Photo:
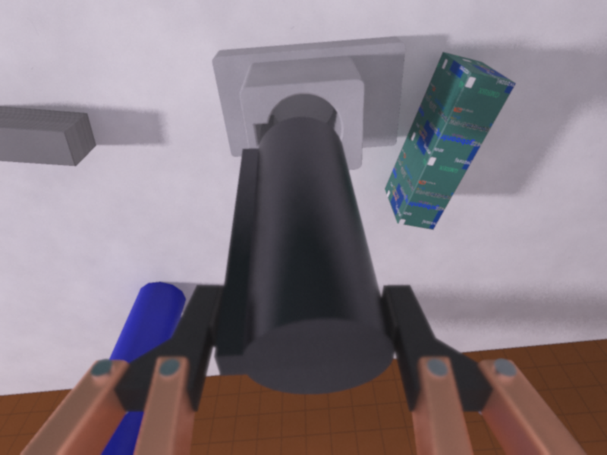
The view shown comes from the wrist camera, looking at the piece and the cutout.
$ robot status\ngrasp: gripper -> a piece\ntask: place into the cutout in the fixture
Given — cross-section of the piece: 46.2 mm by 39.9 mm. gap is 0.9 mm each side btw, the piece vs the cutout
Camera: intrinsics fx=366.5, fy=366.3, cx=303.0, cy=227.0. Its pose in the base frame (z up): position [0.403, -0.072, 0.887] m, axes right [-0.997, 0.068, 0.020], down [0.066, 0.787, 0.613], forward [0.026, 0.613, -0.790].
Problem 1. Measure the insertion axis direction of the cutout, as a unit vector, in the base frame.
[0.00, 0.00, -1.00]
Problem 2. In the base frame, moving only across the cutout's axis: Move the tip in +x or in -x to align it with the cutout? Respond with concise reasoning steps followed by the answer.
Move right ≈ 2.5 mm, along [-1.00, 0.03, 0.00]
Move away from the camera ≈ 5.7 mm, along [0.03, 1.00, 0.00]
x: 2.5 × -1.0 + 5.7 × 0.03 = -2.3 mm
So: -x
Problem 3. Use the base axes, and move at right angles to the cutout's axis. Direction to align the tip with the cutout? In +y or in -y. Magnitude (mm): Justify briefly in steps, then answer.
Move right ≈ 2.5 mm, along [-1.00, 0.03, 0.00]
Move away from the camera ≈ 5.7 mm, along [0.03, 1.00, 0.00]
y: 2.5 × 0.03 + 5.7 × 1.0 = 5.8 mm
So: +y, 5.8 mm
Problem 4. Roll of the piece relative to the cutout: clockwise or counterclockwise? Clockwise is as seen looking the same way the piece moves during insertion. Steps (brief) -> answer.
Across its tip, its midline runs from (250, 158) to (350, 155)
Matched to the cutout, that would run from (251, 161) to (350, 152)
So it's rolled about 4° clockwise
So: clockwise
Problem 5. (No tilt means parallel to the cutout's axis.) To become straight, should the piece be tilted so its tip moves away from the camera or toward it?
It should be tilted so its tip moves away from the camera.
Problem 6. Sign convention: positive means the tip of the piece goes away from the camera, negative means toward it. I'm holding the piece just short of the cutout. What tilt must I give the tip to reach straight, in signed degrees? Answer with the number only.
5
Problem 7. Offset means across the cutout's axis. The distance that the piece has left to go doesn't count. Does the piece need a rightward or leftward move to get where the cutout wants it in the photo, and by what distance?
Rightward, 2.5 mm
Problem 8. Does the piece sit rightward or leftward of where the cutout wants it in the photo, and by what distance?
Leftward, 2.5 mm
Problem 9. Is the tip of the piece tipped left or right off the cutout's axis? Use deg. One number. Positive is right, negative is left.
-2
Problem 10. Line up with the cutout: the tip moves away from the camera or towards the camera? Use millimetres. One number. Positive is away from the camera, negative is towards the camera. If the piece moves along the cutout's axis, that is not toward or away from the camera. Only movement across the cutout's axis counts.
5.7
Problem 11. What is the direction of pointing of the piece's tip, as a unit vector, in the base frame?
[0.03, -0.09, -1.00]
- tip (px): (300, 157)
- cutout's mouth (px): (304, 131)
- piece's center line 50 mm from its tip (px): (307, 230)
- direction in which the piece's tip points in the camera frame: [-0.05, -0.68, 0.73]
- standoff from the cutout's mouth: 41.7 mm
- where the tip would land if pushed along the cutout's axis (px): (299, 122)
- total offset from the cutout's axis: 6.2 mm
